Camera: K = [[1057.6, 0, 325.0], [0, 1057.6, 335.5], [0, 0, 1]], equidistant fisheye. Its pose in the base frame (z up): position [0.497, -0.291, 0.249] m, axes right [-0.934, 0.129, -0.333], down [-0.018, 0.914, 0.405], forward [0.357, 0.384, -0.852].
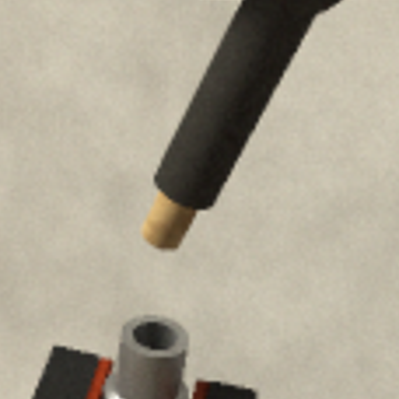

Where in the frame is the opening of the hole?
(155, 336)
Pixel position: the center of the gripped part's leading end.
(160, 237)
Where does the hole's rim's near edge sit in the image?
(153, 349)
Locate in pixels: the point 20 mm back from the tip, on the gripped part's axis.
(224, 111)
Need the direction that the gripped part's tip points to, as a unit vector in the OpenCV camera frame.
[-0.46, 0.71, 0.53]
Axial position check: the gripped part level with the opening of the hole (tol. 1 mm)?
No
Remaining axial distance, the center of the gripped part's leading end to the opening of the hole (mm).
16.0 mm
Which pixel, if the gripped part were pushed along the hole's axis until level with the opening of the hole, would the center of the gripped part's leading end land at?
(145, 335)
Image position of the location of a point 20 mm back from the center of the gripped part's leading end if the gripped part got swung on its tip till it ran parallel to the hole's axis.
(183, 98)
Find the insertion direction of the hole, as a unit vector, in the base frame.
[0.39, 0.91, -0.10]
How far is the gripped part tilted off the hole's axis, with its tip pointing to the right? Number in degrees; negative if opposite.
-15
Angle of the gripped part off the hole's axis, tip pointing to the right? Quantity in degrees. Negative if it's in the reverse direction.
-15
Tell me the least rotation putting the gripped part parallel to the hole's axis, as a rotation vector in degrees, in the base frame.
[-4, 3, 14]
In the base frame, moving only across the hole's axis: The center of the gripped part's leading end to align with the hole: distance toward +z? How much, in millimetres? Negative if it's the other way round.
-0.7
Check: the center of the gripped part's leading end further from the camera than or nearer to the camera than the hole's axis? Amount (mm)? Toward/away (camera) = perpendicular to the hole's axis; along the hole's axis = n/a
Nearer, 0.2 mm
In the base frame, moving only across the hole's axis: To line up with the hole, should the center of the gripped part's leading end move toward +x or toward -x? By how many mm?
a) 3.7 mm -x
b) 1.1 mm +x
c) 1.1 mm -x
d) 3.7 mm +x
c
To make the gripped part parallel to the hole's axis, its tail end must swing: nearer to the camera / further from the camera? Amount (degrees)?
Further, 1°
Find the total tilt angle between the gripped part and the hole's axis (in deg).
15°
